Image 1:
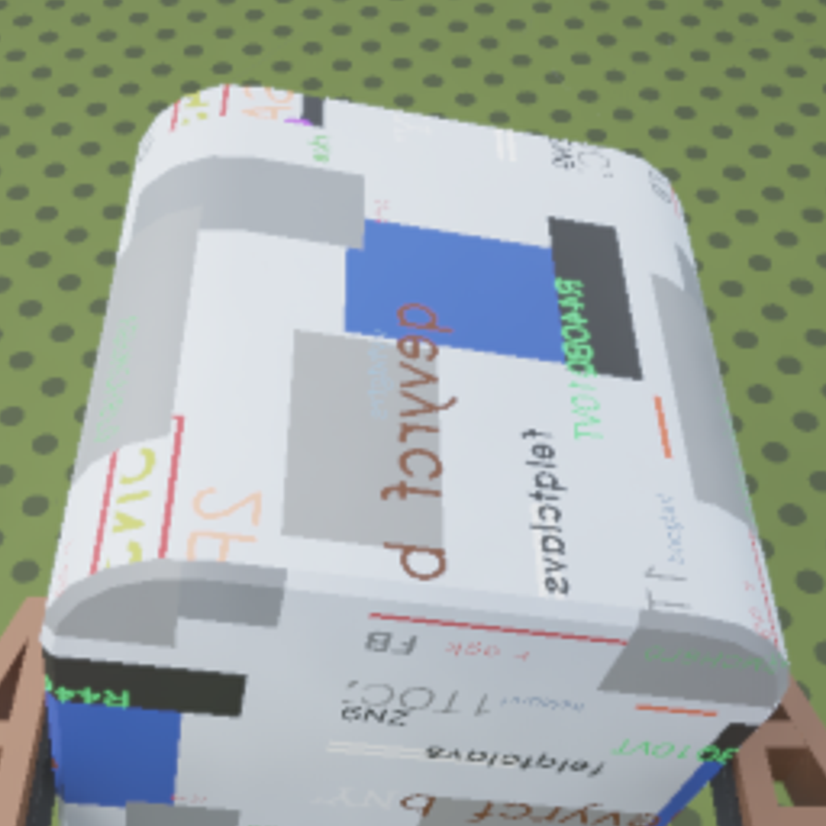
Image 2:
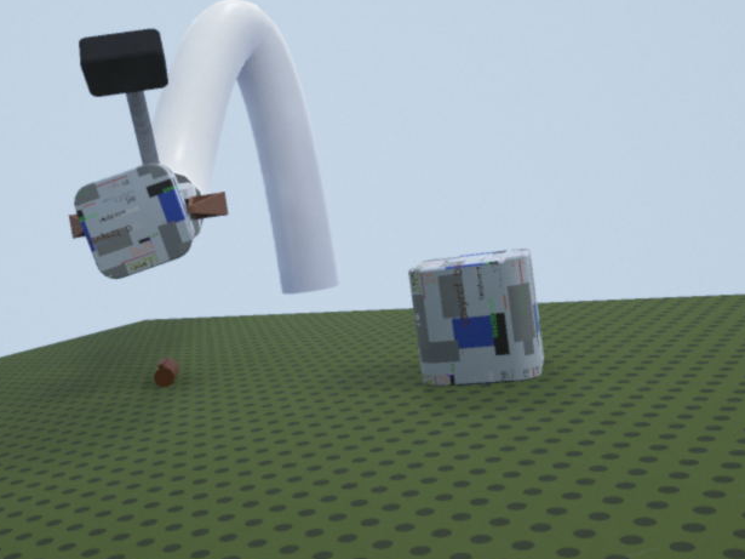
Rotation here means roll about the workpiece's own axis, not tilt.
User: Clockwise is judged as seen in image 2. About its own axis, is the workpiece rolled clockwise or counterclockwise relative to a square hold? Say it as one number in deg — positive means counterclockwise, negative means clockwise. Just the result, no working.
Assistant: 11

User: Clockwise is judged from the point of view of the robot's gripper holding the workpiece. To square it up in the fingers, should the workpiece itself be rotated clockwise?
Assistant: No

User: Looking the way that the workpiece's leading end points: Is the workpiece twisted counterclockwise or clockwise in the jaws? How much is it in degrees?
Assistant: Clockwise, 11°
